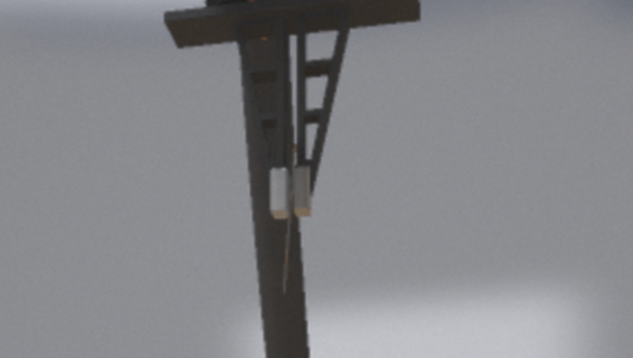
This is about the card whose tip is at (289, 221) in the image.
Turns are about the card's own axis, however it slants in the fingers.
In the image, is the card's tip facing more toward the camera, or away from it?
toward
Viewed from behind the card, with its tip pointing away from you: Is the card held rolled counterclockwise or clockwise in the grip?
counterclockwise
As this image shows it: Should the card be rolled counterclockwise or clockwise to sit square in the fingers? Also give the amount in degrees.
counterclockwise, 11.4°
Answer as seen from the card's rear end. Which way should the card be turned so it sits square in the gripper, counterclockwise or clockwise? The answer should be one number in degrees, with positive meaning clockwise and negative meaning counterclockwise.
11.4
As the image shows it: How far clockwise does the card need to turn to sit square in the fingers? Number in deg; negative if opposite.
-11.4
